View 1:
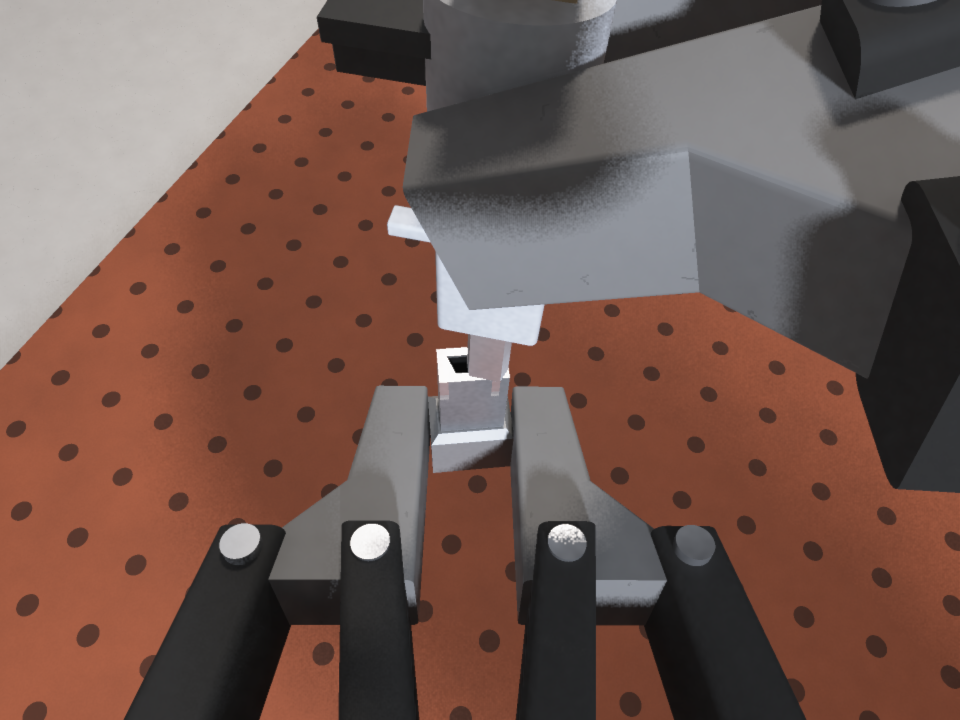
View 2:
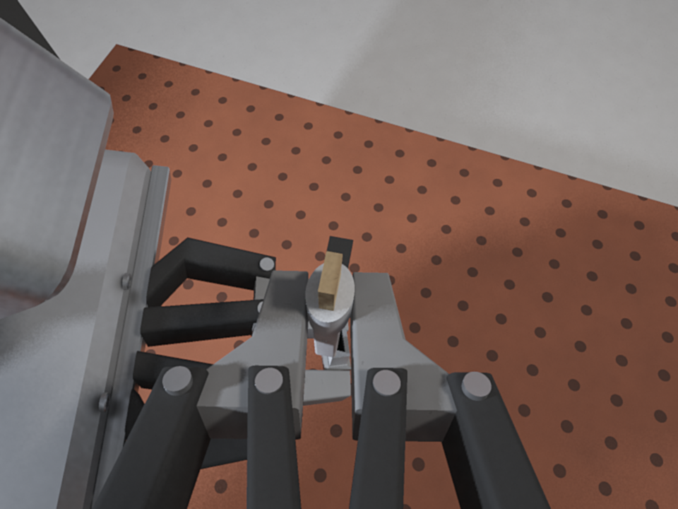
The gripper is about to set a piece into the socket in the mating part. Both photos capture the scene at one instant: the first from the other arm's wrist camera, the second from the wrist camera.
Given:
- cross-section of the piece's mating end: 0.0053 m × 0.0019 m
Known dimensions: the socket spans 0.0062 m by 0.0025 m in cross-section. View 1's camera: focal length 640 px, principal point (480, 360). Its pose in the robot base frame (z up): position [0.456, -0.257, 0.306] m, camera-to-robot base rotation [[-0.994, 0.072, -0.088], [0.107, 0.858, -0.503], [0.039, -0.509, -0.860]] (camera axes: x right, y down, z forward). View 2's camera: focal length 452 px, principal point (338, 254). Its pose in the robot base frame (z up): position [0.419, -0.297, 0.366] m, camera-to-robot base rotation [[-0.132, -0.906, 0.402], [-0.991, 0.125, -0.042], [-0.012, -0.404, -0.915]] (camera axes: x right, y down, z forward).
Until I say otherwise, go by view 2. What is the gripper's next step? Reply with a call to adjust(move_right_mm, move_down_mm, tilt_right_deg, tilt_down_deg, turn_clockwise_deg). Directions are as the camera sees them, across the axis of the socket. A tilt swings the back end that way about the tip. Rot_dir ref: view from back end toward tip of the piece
adjust(3.2, -1.7, 3, 0, -18)
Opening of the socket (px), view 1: (472, 363)
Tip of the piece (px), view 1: (485, 373)
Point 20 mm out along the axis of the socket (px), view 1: (477, 254)
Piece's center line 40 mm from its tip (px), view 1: (510, 86)
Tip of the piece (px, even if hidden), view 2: (328, 345)
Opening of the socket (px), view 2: (339, 341)
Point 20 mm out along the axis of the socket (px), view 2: (345, 323)
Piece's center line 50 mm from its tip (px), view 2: (330, 286)
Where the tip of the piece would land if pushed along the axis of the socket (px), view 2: (328, 347)
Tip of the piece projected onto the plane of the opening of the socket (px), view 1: (485, 383)
